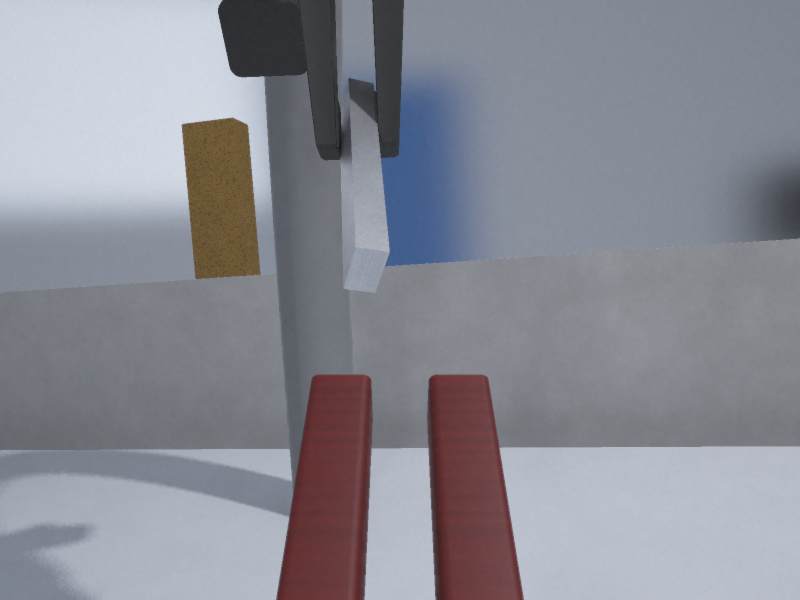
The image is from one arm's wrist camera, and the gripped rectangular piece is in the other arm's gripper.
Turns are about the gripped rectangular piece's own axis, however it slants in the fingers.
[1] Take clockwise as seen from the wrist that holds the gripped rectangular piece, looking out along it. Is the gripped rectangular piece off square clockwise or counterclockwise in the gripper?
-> counterclockwise
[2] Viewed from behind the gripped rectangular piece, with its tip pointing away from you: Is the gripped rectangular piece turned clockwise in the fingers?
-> no
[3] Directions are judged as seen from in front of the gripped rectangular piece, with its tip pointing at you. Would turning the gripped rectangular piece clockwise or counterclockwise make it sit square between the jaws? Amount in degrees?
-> 16.6 deg counterclockwise
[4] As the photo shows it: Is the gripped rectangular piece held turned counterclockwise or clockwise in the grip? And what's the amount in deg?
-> 16.6 deg clockwise
